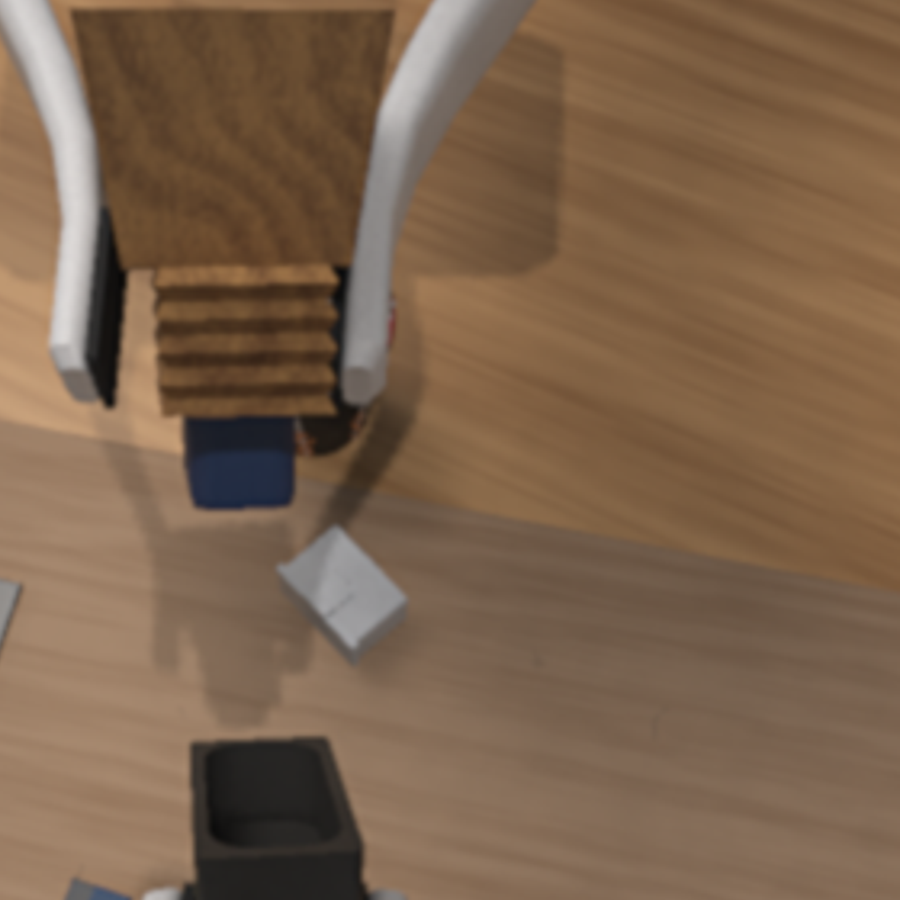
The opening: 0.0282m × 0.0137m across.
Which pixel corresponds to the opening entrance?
(268, 790)
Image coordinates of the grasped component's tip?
(236, 491)
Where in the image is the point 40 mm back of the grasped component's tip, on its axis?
(223, 63)
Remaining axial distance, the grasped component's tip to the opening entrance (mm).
25.5 mm
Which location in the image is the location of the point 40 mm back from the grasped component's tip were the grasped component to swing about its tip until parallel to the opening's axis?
(223, 63)
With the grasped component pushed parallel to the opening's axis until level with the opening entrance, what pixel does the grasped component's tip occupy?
(243, 697)
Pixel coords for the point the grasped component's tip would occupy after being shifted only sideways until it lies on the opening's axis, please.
(263, 544)
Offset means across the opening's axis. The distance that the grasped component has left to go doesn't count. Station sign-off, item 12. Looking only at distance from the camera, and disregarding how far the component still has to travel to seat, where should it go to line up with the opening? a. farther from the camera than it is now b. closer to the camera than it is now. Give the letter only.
b
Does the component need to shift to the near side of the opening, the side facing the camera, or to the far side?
near
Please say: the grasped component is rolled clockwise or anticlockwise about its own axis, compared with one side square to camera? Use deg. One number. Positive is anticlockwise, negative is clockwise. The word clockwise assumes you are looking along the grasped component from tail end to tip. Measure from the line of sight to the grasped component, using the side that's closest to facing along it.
4
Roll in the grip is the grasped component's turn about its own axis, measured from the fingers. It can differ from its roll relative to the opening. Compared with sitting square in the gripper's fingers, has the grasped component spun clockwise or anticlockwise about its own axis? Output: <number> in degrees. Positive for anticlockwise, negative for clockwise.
13
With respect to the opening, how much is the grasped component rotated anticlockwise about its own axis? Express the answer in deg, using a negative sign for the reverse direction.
1
